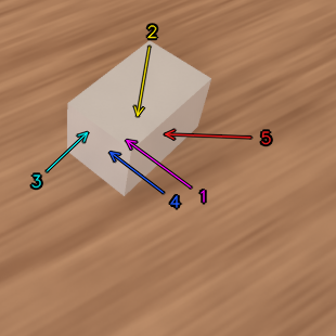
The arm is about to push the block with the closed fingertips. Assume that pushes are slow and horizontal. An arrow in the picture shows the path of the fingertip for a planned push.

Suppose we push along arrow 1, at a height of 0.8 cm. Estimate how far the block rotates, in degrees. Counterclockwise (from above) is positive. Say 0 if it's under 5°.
-18
